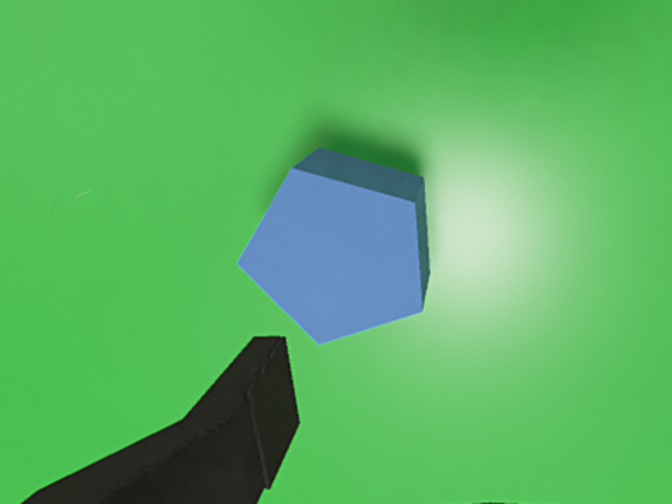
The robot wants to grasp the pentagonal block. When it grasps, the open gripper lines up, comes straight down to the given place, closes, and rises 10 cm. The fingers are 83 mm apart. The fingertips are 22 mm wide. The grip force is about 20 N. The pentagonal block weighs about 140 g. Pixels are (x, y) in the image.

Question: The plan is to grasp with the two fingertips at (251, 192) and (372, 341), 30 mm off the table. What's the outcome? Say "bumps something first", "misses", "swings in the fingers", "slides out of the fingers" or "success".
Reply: success
